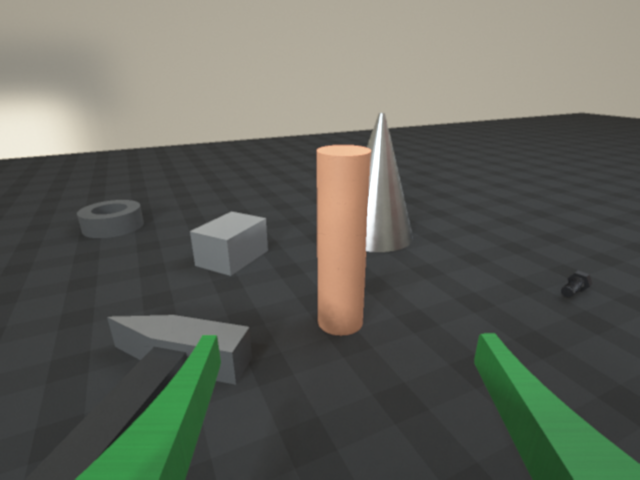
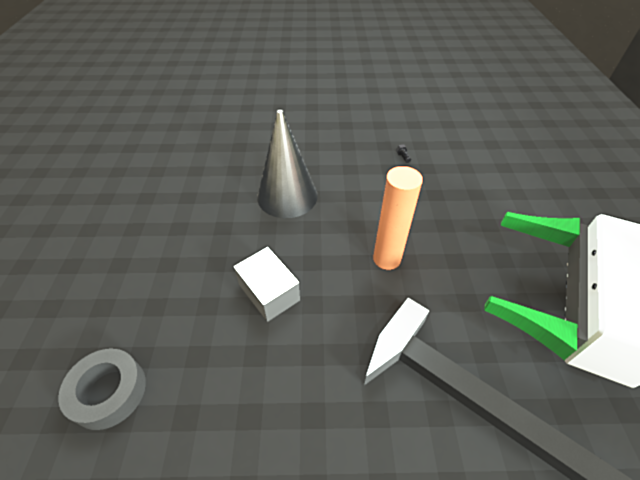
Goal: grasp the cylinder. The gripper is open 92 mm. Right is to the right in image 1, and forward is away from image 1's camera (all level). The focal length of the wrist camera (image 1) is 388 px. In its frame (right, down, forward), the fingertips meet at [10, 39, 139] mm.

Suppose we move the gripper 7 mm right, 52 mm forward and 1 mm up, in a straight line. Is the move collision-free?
Yes.
